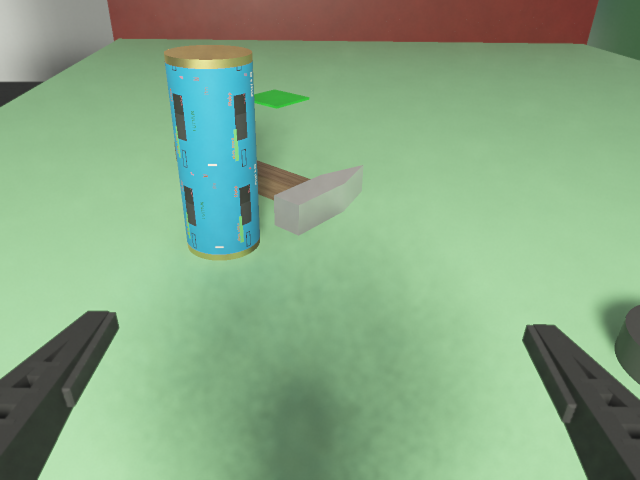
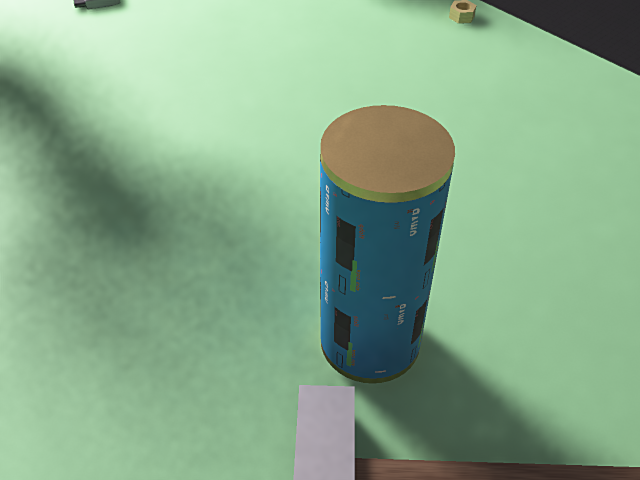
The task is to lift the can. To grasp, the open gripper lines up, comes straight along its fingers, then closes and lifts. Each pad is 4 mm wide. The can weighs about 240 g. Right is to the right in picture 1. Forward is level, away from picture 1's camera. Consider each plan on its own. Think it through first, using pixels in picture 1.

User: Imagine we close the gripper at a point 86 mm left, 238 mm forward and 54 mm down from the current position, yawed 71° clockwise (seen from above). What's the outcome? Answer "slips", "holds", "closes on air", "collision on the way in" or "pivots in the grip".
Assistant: Open fingertips: (185, 138) and (196, 182)
Their height above the table: 66 mm
Way in: clear.
The fingers overlap it by 9 mm from their tips.
They meet a corner or a slope.
That's too steep for friction to hold.
Answer: slips

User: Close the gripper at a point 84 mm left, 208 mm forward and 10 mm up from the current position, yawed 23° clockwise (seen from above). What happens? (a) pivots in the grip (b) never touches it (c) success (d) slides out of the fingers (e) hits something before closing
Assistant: Open fingertips: (111, 61) and (235, 76)
Their height above the table: 130 mm
Way in: clear.
Between the pads: nothing. They close 10 mm short of it.
Answer: b
